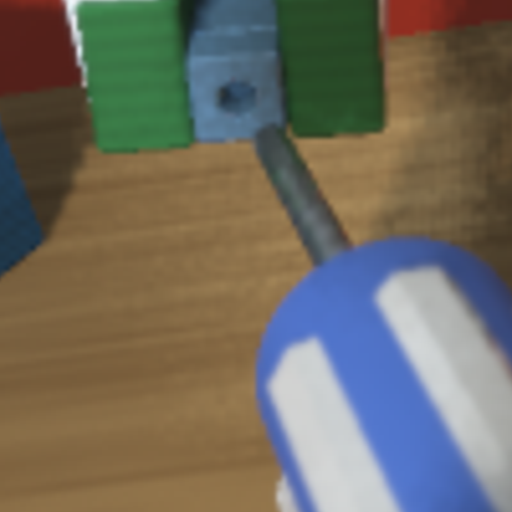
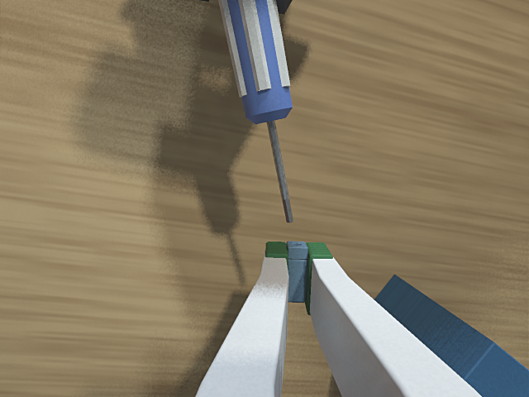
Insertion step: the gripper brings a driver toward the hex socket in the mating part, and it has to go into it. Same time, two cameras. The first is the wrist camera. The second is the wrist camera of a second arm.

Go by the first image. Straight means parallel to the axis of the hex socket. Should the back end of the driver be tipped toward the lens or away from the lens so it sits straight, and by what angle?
Away from the lens, 10.3°

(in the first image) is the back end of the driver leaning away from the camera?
no

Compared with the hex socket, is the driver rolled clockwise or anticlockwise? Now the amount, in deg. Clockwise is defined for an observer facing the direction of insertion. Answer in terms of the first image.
Hard to tell from this view: somewhere between 40.0 deg clockwise and 1.0 deg clockwise. A closer look or another angle would help.

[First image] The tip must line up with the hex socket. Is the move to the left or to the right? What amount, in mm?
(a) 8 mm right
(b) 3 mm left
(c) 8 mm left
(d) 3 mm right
b

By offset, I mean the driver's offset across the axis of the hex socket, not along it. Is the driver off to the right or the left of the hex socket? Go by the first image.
It's off to the right.

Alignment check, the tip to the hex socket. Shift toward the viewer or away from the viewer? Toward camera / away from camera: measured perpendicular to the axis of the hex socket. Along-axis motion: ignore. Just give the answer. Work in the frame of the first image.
Away

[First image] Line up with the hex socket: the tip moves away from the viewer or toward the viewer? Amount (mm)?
Away, 2 mm
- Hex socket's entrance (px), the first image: (237, 100)
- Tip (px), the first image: (270, 139)
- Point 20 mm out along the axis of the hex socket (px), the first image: (227, 219)
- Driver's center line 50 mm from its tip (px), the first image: (421, 415)
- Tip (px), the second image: (290, 221)
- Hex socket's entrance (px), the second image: (296, 244)
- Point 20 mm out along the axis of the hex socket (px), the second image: (298, 196)
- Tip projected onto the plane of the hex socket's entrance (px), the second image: (289, 244)
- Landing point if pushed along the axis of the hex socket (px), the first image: (272, 86)
